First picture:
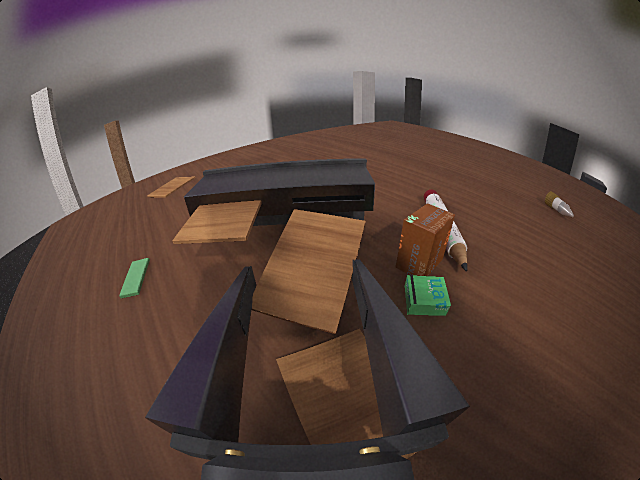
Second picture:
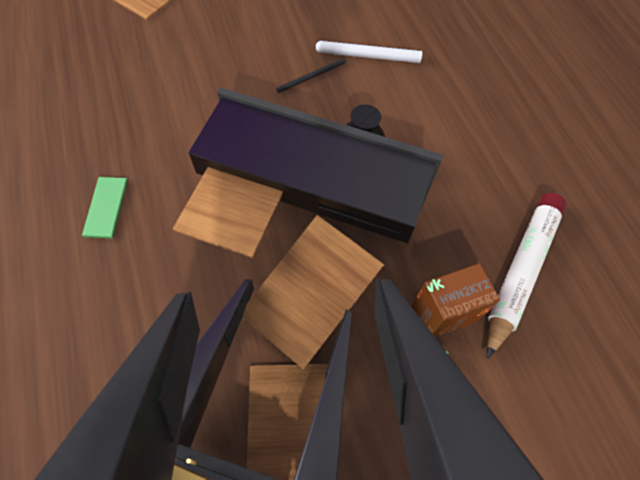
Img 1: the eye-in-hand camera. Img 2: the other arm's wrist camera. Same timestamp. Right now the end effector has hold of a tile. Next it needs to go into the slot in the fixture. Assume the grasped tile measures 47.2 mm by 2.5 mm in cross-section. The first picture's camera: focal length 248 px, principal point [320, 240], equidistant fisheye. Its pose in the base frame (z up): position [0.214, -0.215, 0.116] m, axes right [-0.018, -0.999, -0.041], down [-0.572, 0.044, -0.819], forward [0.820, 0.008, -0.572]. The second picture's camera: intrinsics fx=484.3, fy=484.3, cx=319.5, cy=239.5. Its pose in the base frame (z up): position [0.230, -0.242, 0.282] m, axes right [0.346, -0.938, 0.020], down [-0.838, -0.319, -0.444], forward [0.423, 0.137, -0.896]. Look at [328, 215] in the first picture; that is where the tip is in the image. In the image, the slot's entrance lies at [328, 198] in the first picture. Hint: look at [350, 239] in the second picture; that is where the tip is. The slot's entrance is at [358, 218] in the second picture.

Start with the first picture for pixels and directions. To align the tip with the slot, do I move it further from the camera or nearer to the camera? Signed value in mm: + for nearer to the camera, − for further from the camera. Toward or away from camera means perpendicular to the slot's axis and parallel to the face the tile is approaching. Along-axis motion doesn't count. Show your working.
The first picture: tip at [328, 215], slot at [328, 198]
The second picture: tip at [350, 239], slot at [358, 218]
Let g be the gap along the axis, d the offset away from the first picture's camera, and s the offset to the right in the first picture
s ≈ -1.2 mm
In the first picture it looks 10.8 mm out along the axis: 0.43 g + 0.9 d + 0.01 s = 10.8
In the second picture it looks 12.8 mm out along the axis: 0.87 g + 0.48 d - 0.08 s = 12.8
Solving: g = 10.8 mm, d = 6.8 mm
Final answer: 6.8
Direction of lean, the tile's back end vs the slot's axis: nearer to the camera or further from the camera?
Further
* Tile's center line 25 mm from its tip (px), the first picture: [317, 246]
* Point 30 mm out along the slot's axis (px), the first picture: [331, 221]
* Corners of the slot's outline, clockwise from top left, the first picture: [292, 198], [364, 195], [364, 199], [293, 202]
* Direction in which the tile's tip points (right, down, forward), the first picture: [0.29, -0.77, 0.57]
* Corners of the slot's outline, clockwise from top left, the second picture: [318, 203], [400, 230], [399, 233], [318, 206]
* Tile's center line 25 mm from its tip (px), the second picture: [322, 274]
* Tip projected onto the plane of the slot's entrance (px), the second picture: [356, 223]
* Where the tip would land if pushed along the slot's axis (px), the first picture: [328, 208]
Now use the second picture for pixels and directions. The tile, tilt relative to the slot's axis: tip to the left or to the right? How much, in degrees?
17° right
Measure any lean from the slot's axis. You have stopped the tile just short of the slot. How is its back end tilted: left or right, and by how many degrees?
Left, 17°
